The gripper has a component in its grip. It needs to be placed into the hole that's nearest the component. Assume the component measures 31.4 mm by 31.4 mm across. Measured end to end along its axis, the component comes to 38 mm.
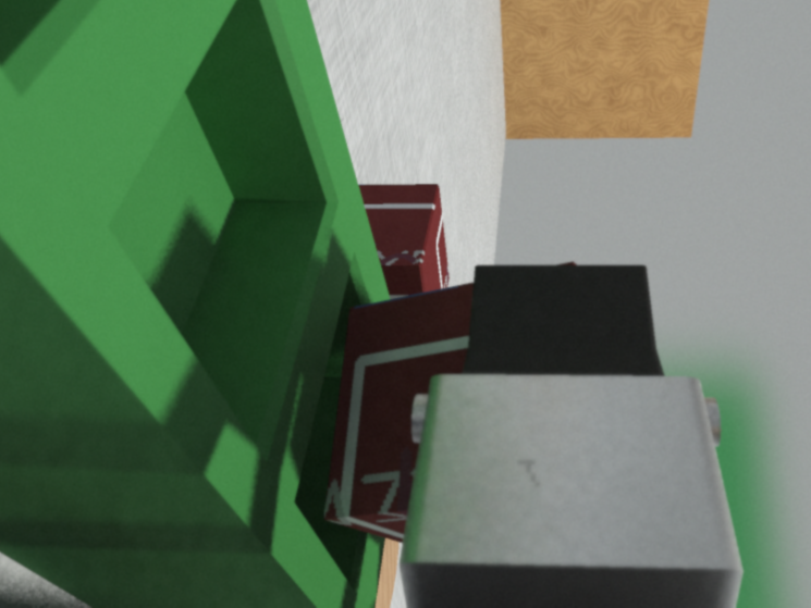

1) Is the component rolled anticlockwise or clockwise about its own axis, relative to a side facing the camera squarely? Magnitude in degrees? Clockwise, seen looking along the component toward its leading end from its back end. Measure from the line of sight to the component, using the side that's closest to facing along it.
clockwise, 19°
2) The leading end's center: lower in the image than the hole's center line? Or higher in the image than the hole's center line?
lower
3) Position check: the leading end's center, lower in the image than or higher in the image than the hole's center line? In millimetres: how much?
lower, 1.4 mm
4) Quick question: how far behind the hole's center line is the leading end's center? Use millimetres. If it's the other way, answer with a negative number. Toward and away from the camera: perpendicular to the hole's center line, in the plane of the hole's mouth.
-0.7
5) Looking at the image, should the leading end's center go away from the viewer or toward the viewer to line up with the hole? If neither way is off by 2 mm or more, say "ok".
ok
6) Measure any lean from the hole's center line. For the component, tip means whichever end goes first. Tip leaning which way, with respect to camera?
Away from the camera.
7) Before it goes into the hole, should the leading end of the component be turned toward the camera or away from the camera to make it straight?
toward
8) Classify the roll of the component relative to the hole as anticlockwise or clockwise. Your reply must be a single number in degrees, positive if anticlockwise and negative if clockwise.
10
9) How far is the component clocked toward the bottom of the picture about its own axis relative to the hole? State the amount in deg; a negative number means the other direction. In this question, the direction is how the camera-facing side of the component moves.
10
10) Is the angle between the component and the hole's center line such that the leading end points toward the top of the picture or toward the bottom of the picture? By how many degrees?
down, 8°
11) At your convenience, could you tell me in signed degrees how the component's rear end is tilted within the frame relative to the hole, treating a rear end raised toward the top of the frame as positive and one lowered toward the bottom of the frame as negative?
+8°
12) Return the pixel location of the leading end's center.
[389, 433]
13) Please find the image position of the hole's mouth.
[355, 424]
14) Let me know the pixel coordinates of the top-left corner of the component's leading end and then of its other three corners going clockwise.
[349, 311], [435, 374], [427, 548], [323, 516]
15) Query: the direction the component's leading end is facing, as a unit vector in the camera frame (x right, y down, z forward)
[-0.93, 0.23, 0.29]
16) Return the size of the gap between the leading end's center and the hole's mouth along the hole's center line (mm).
5.8 mm
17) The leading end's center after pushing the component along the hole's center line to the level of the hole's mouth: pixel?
[354, 432]
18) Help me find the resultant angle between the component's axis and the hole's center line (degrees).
19°
